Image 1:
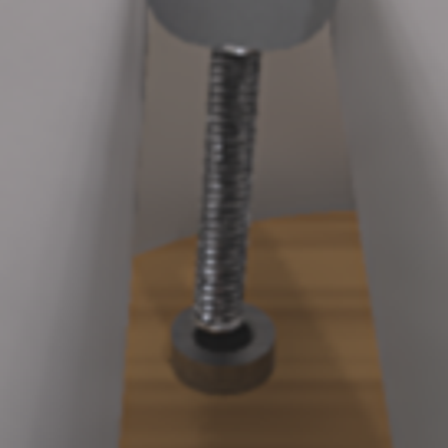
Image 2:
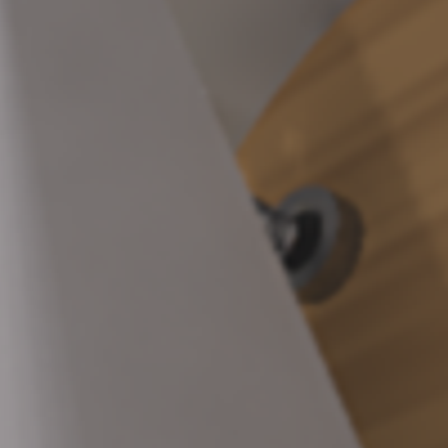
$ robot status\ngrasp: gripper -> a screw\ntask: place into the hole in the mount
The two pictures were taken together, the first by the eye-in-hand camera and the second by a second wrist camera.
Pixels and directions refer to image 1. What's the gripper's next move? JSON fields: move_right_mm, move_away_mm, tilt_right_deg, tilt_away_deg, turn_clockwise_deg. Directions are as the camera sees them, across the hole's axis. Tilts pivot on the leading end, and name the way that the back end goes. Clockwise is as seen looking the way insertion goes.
{"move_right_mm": 0.5, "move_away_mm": 0.8, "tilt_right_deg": -4, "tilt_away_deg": -1, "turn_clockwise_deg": 0}
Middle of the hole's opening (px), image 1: [222, 331]
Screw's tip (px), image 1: [217, 317]
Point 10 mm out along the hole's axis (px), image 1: [223, 238]
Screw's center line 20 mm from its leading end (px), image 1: [230, 126]
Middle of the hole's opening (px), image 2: [296, 238]
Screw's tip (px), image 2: [275, 240]
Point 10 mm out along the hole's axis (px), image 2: [212, 197]
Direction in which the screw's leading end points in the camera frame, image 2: [0.76, 0.44, 0.48]
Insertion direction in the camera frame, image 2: [0.80, 0.41, 0.44]
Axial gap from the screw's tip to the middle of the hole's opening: 0.002 m
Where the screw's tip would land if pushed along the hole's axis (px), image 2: [292, 248]
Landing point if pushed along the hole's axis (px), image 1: [217, 336]
